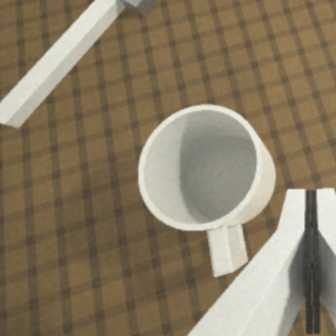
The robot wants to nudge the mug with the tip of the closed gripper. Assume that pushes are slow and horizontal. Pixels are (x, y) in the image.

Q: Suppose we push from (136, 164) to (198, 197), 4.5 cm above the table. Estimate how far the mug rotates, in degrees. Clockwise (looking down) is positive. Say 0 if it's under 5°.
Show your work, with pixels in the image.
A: In the image, it goes mostly right.
The center of mass is at (221, 180).
The push's line passes below the center of mass.
Pushing right, below the center of mass, turns it counterclockwise.
Answer: -41
